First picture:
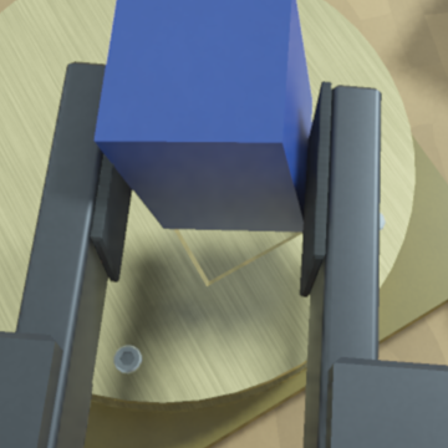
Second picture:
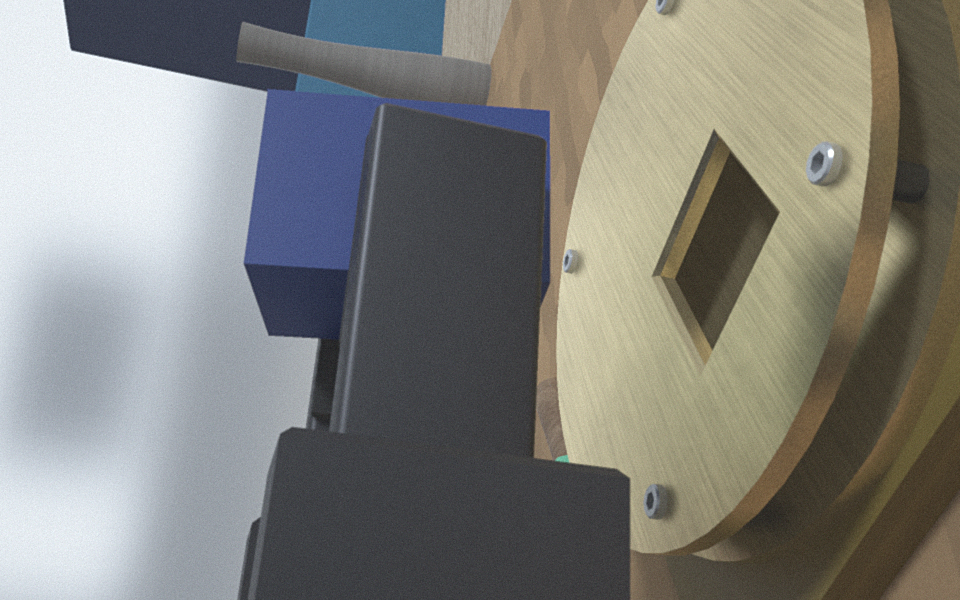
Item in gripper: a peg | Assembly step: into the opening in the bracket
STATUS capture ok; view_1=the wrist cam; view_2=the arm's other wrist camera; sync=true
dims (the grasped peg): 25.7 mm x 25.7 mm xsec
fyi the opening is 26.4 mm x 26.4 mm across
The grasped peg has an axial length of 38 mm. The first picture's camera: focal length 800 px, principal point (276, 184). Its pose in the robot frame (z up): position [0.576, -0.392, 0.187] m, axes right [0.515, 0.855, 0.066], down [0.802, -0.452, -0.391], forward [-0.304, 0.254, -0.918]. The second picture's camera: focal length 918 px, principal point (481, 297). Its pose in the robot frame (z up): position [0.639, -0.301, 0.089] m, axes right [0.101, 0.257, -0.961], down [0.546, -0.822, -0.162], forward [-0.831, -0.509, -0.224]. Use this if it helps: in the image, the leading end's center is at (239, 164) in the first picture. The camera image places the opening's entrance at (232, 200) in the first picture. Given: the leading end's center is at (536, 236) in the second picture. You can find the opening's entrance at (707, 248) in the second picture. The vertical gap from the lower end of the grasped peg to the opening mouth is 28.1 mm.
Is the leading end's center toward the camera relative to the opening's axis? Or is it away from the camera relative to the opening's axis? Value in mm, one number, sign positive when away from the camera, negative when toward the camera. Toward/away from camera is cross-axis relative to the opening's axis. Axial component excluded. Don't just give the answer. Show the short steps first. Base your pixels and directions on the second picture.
The second picture: leading end at (536, 236), opening at (707, 248)
The first picture: leading end at (239, 164), opening at (232, 200)
Let g be the gap along the axis, d the offset away from the second picture's camera, and s the offset downward in the second picture
s ≈ 3.0 mm
In the second picture it looks 23.9 mm out along the axis: 0.9 g + 0.44 d = 23.9
In the first picture it looks 1.0 mm across the axis (right is positive): -0.85 d - 0.52 s = 1.0
Solving: g = 28.0 mm, d = -3.0 mm
Answer: -3.0

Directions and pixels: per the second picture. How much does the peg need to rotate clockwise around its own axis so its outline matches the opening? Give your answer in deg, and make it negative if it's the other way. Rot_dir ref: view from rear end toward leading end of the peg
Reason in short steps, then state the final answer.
Across its leading end, its midline runs from (535, 319) to (536, 159)
Matched to the opening, that would run from (543, 283) to (529, 196)
So it's rolled about 35° clockwise
Answer: -35

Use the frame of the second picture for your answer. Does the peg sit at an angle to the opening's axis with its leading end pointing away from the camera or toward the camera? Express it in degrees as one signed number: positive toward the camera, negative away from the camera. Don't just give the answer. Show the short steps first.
If it were straight, the peg would be seen about 74° from end-on
It's seen about 83° from end-on
Its rear end leans 83 - 74 = 9° away from the camera, so its leading end points toward the camera
Answer: 9

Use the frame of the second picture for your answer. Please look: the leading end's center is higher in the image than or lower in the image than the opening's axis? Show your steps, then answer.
Leading end at (536, 236), opening at (707, 248)
Gap along the axis ≈ 28.1 mm
Pushed straight in, it lands at (712, 269)
Its miss has a component of 19.4 px down in the image
Scale that way ≈ 6.57 px/mm
Offset = 19.4 / 6.57 = 3.0 mm
Answer: Lower

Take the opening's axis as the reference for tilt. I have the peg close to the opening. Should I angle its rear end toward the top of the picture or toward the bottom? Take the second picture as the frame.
Top

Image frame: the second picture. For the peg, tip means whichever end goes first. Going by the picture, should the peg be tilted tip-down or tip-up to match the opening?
tip-down
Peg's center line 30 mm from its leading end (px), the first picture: (207, 85)
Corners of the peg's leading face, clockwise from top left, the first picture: (178, 101), (312, 101), (306, 232), (163, 229)
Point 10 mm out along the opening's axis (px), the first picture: (233, 181)
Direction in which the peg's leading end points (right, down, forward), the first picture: [0.12, 0.37, 0.92]
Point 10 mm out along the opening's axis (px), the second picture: (647, 237)
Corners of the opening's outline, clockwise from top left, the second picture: (713, 136), (774, 214), (700, 367), (654, 274)
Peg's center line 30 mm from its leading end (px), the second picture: (326, 222)
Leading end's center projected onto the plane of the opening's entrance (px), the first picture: (236, 217)
